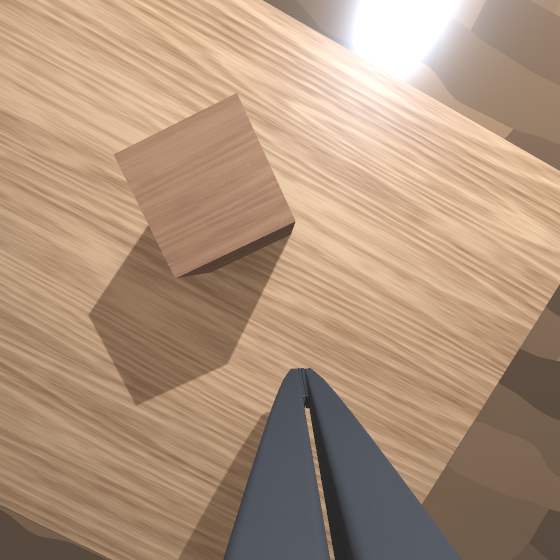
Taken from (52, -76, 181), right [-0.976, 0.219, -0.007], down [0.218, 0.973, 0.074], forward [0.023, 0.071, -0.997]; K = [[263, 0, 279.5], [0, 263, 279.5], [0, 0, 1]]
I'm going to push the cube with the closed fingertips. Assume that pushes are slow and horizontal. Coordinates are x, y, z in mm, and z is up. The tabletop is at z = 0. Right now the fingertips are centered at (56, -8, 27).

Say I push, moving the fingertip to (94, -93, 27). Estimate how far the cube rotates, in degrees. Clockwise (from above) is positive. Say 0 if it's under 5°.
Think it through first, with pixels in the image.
The push goes from (300, 373) to (205, 247).
In the image, it goes mostly up.
The center of mass is at (220, 202).
The push's line passes left of the center of mass.
Pushing up, left of the center of mass, turns it clockwise.
Answer: 23

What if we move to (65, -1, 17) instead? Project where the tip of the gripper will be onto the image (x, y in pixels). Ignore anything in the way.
(288, 379)

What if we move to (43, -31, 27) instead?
(313, 330)

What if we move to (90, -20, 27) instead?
(240, 366)

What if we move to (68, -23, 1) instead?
(276, 339)
